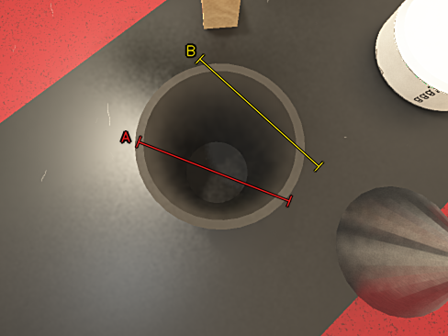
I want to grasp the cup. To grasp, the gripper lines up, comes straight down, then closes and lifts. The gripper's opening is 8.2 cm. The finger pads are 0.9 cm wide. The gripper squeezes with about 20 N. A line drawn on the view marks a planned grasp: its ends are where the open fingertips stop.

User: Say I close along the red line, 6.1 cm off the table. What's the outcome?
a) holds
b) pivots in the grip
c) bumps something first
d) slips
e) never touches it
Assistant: a
